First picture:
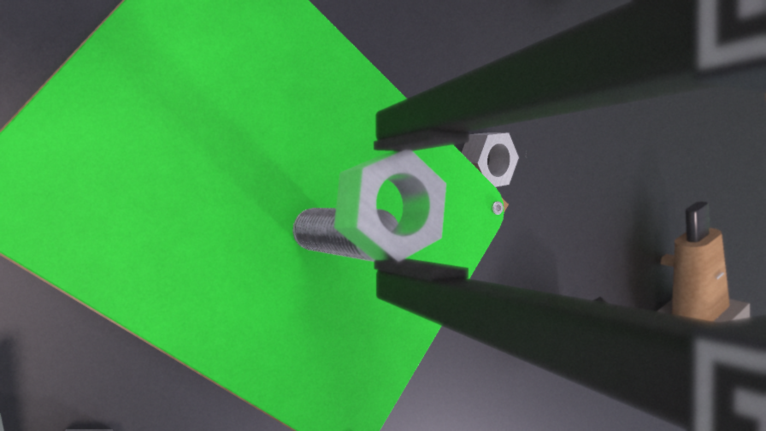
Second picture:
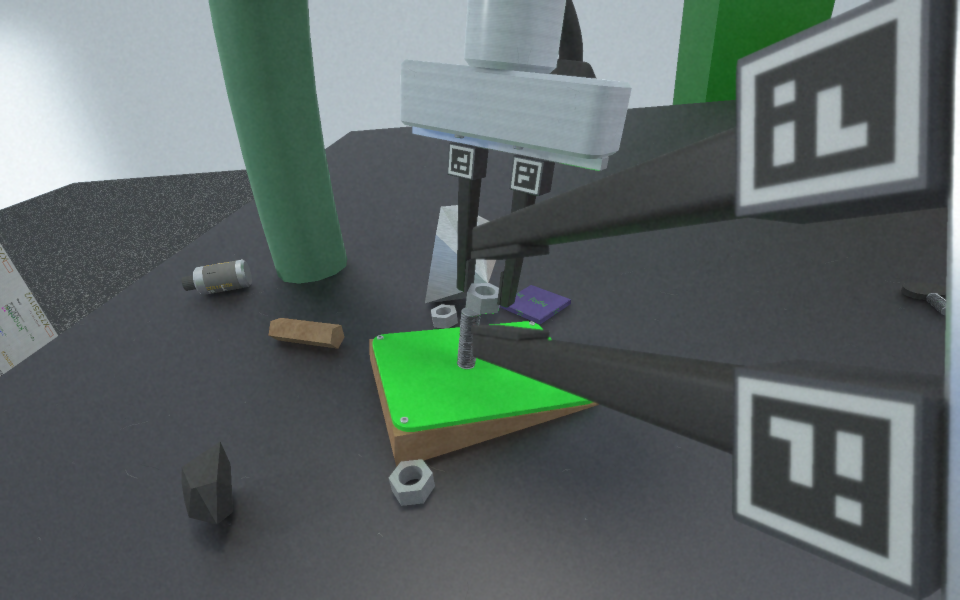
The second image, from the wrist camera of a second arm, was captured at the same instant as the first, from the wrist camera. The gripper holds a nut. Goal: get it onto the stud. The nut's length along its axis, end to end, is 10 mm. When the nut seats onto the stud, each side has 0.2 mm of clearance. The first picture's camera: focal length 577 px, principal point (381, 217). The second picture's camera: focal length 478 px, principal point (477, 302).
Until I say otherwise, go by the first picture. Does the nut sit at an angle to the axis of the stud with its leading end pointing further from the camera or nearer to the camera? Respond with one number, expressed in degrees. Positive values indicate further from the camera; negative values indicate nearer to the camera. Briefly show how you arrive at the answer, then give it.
Leading end at (377, 206)
10 mm back along its center line: (403, 204)
If it were straight, that would be at (402, 206)
The difference has a component of 0.7 px further from the camera
At about 4.44 px/mm, that's 0.7 / 4.44 = 0.2 mm
Its back end leans asin(0.2 / 10) = 1° that way, so its leading end points nearer to the camera
Final answer: -1

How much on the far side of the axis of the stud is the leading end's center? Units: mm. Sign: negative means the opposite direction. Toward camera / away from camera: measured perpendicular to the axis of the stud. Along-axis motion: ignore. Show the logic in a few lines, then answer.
The first picture: leading end at (377, 206), stud at (378, 235)
The second picture: leading end at (483, 305), stud at (471, 311)
Let g be the gap along the axis, d the offset away from the first picture's camera, and s the offset downward in the first picture
s ≈ -6.2 mm
In the first picture it looks -0.8 mm out along the axis: 0.48 g + 0.88 d + 0.04 s = -0.8
In the second picture it looks 3.8 mm out along the axis: 0.89 g - 0.38 d + 0.27 s = 3.8
Solving: g = 4.8 mm, d = -3.2 mm
Final answer: -3.2

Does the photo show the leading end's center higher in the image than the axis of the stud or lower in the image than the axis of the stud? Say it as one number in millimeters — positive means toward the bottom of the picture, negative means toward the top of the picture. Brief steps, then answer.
Leading end at (377, 206), stud at (378, 235)
Gap along the axis ≈ 4.8 mm
Pushed straight on, it lands at (367, 206)
Its miss has a component of 28.4 px toward the top of the picture
Scale that way ≈ 4.6 px/mm
Offset = 28.4 / 4.6 = 6.2 mm
Final answer: -6.2

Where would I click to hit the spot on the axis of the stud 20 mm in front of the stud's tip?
(429, 240)

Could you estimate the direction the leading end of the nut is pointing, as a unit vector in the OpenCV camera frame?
[-0.50, 0.02, 0.87]

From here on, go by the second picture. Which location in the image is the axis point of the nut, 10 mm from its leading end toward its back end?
(485, 290)

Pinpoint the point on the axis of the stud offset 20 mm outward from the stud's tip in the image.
(474, 280)

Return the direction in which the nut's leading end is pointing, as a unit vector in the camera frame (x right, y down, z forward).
[-0.11, 0.87, 0.48]

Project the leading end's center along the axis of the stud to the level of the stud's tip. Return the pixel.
(482, 312)
